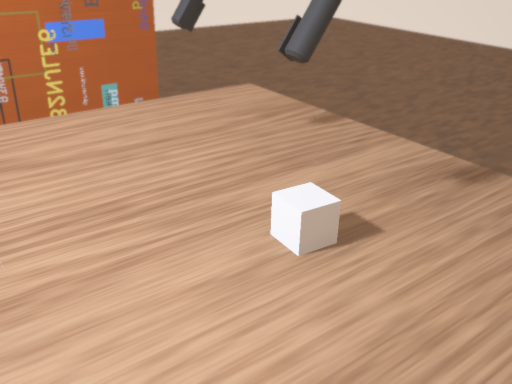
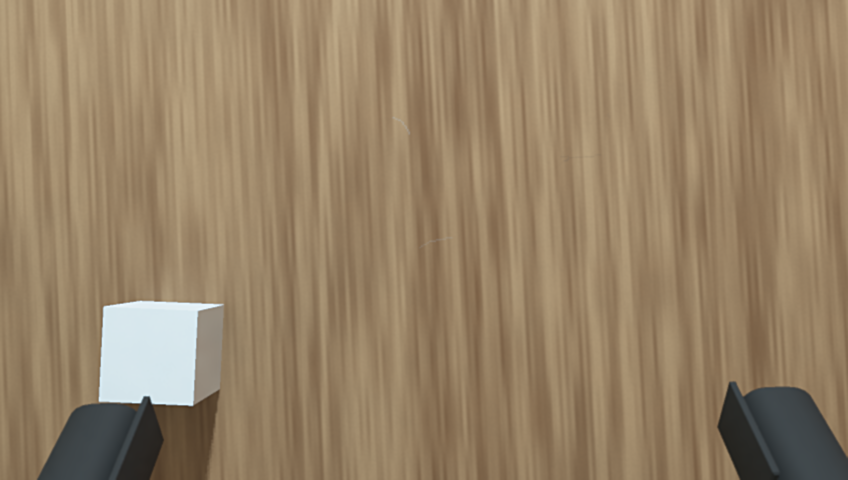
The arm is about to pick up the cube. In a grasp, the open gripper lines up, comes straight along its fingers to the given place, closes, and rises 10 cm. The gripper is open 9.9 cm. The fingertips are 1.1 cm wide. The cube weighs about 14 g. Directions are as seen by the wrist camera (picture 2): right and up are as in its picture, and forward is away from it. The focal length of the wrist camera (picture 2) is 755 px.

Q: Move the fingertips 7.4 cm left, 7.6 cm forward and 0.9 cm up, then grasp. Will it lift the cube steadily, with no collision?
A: Yes
